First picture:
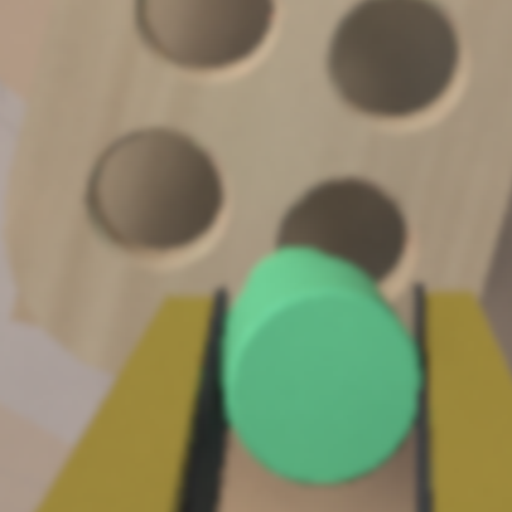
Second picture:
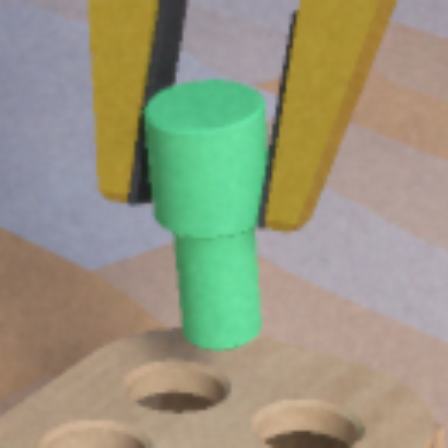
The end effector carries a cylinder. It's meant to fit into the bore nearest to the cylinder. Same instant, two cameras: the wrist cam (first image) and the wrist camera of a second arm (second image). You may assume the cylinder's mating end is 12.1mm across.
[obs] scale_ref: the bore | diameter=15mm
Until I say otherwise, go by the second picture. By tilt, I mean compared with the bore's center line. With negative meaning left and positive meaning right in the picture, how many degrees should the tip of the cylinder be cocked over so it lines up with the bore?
-6°
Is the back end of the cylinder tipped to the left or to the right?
left
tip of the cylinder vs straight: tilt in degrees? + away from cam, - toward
+5°
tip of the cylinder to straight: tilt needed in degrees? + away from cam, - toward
-5°
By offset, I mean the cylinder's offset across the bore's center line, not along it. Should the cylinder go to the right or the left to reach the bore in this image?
The left
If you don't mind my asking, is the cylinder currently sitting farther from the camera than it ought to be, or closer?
farther
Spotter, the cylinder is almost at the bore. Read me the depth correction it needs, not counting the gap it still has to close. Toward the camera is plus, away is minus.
+2 mm
